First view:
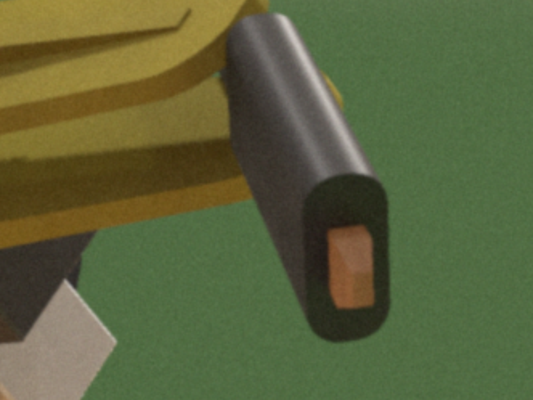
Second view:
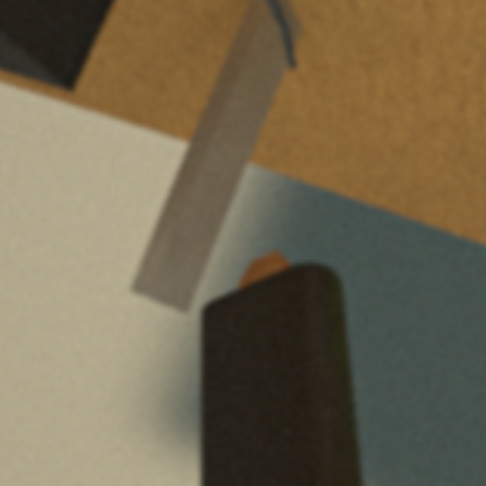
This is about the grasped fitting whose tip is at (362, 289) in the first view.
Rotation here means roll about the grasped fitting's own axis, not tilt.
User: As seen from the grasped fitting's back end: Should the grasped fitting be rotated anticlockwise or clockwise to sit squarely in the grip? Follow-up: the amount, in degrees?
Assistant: 31° clockwise
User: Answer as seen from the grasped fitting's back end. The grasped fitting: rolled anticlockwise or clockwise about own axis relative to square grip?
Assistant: Anticlockwise
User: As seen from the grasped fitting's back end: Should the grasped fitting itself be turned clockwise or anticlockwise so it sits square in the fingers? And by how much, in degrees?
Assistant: 31° clockwise
